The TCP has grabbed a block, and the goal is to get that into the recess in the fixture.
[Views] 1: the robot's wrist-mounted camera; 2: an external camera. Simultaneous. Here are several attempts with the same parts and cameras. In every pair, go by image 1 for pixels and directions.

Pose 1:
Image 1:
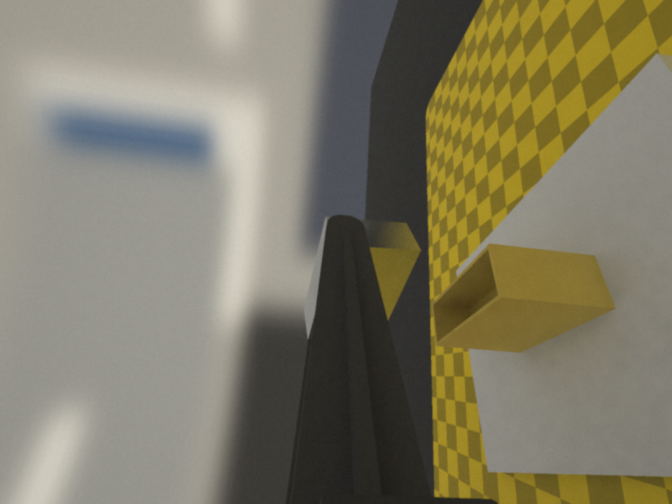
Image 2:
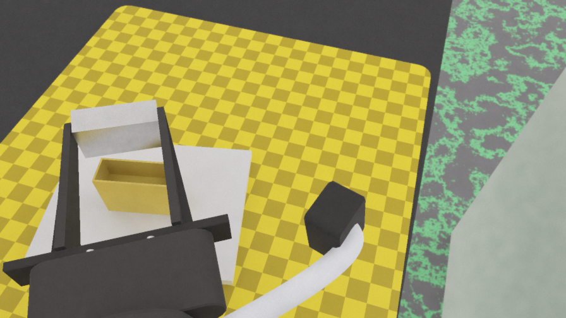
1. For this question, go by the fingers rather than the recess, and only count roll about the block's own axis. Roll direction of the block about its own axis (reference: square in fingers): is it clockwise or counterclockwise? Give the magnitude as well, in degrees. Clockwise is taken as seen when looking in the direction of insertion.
0.3° clockwise
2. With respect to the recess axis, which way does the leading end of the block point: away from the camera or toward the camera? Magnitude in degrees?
9.1° away
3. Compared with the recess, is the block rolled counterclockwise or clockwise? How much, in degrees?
19.3° counterclockwise
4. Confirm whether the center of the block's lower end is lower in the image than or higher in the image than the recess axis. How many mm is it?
5 mm higher
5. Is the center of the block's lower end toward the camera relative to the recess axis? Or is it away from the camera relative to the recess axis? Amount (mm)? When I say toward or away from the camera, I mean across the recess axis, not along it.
5 mm away
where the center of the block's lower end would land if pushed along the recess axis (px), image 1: (456, 290)
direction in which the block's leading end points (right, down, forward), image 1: [0.96, 0.05, 0.27]

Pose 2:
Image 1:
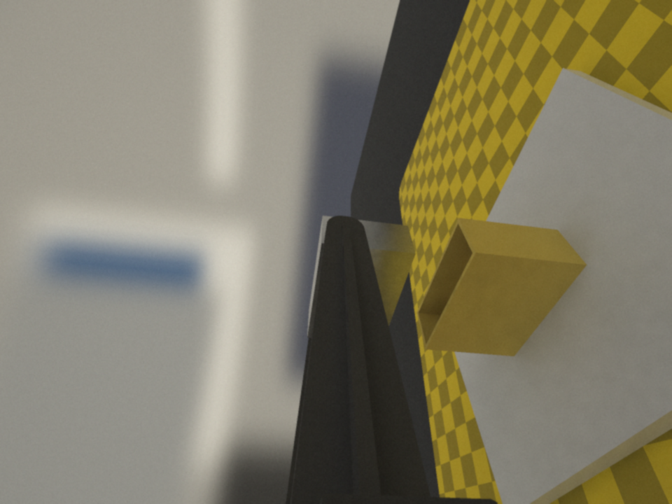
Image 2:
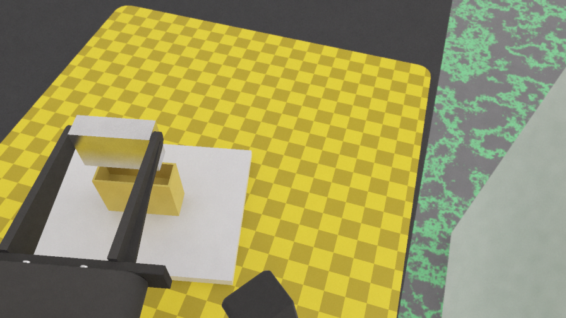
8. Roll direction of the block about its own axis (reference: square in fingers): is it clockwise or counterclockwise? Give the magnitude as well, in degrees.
0.0°
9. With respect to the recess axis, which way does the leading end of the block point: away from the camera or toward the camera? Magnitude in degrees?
0.7° toward
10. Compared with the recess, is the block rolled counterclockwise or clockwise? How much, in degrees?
0.0°
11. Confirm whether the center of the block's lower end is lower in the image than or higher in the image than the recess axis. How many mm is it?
3 mm lower
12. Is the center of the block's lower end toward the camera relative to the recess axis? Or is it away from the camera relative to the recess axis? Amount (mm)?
2 mm toward
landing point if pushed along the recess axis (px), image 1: (442, 293)
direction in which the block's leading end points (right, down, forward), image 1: [0.99, 0.11, 0.09]

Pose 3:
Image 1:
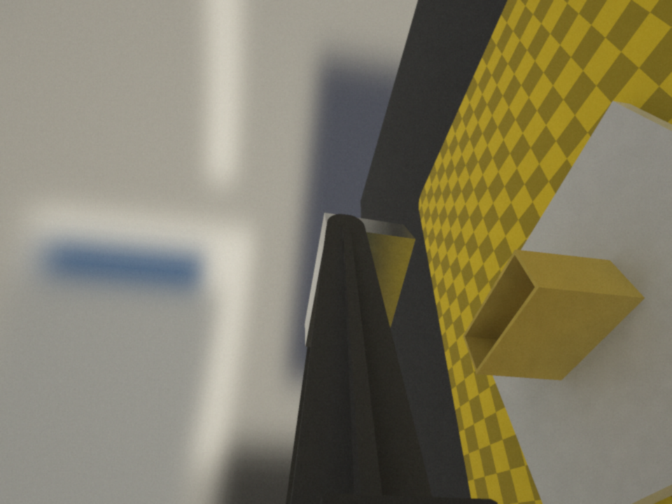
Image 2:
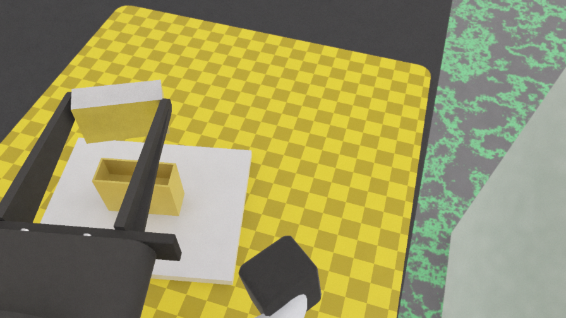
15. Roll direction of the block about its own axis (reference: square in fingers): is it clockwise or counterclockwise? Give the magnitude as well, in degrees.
17.0° counterclockwise
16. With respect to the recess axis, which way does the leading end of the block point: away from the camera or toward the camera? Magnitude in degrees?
2.7° away
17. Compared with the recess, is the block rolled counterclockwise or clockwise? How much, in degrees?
17.0° counterclockwise
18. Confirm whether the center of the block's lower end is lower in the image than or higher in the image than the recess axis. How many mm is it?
8 mm higher
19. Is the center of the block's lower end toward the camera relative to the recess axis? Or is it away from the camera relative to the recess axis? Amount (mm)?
3 mm toward
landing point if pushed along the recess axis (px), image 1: (498, 300)
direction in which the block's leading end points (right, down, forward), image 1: [0.98, 0.13, 0.15]
